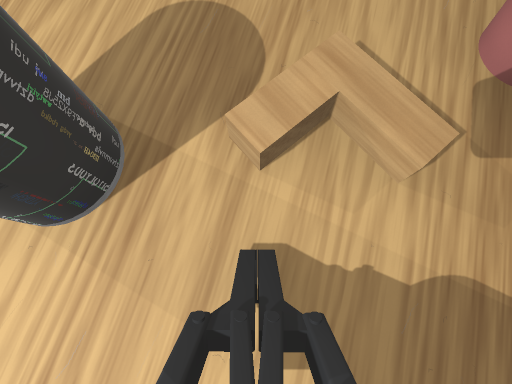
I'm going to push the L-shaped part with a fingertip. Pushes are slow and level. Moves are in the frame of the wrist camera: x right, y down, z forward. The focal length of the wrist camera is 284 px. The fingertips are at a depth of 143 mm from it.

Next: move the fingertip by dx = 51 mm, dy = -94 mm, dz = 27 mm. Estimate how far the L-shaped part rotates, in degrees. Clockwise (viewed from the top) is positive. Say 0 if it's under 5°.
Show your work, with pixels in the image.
The push goes from (257, 258) to (341, 91).
In the image, it goes mostly up.
The center of mass is at (334, 110). Projected to the push's height, it's at (331, 117).
The push's line passes through the center of mass.
Pushing up, through the center of mass, slides it with almost no turn.
Answer: 0

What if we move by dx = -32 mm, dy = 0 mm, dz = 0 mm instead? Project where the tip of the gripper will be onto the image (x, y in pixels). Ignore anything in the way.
(194, 258)
